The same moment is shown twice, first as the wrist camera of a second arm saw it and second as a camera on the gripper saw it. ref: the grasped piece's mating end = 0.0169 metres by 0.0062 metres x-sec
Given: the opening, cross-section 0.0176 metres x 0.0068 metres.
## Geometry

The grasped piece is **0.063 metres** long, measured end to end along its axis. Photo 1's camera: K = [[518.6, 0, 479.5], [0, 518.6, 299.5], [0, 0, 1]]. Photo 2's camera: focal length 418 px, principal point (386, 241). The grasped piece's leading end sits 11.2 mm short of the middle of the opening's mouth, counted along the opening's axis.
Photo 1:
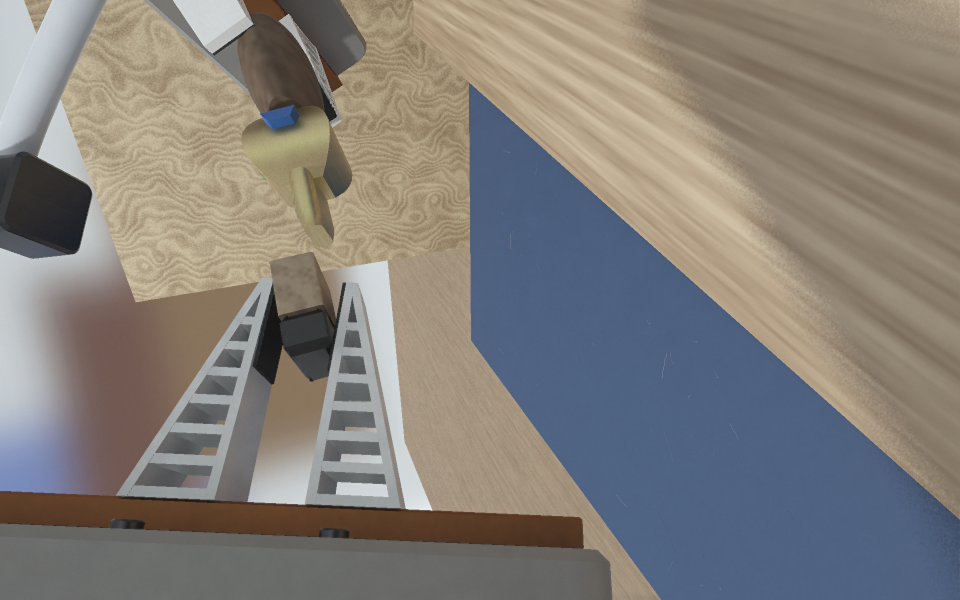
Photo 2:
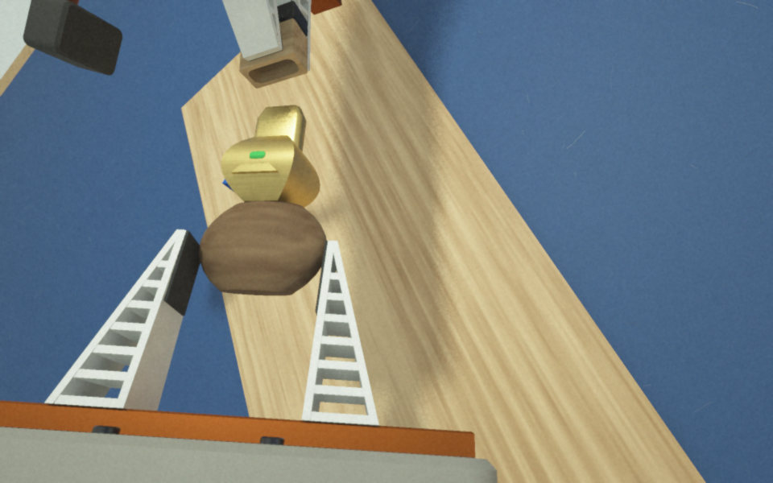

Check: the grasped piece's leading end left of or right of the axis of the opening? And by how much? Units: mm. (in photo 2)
4 mm right
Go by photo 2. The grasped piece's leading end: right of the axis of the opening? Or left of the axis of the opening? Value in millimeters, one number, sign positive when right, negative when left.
4
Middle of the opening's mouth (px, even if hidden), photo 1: (302, 277)
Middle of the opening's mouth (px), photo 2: (273, 71)
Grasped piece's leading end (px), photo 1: (319, 236)
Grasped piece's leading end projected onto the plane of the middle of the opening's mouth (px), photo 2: (284, 83)
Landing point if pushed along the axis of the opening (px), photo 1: (327, 272)
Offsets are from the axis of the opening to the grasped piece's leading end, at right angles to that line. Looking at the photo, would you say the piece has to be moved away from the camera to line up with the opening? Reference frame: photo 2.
No
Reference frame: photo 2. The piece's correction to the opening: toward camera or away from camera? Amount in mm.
Toward camera, 5 mm.
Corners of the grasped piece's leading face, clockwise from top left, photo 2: (263, 107), (298, 104), (303, 112), (269, 114)
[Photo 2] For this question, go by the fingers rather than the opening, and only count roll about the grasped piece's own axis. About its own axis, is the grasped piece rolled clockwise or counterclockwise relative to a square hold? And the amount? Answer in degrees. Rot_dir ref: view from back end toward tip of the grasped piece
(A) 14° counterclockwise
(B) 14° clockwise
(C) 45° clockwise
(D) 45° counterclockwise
A
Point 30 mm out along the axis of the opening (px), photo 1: (284, 185)
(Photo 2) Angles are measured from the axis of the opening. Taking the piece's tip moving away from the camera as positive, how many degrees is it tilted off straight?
-4°
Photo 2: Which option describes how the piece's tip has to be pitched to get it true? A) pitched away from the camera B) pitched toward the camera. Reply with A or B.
A
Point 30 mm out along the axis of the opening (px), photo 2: (271, 149)
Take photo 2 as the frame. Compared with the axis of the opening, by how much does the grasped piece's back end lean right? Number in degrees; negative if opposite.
-7
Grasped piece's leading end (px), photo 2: (283, 109)
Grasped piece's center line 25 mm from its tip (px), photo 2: (273, 176)
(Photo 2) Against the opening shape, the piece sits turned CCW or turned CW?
CW
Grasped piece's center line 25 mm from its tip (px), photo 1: (300, 156)
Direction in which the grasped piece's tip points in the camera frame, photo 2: [0.07, -0.96, 0.28]
